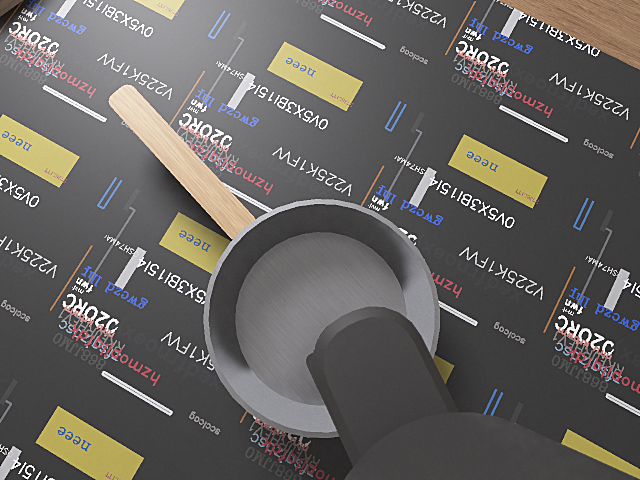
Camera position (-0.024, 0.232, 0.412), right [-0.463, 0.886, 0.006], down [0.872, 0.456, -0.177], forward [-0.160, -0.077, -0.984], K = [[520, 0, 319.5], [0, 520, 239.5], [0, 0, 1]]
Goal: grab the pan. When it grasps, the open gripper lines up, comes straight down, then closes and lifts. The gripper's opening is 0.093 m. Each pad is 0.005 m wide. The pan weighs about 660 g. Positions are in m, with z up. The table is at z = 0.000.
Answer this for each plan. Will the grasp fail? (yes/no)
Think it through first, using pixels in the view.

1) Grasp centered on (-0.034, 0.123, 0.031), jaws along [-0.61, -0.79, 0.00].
Open fingertips: (169, 196) and (216, 309)
Their height above the table: 0.031 m
Way in: a finger hits the pan at (206, 310).
Answer: yes
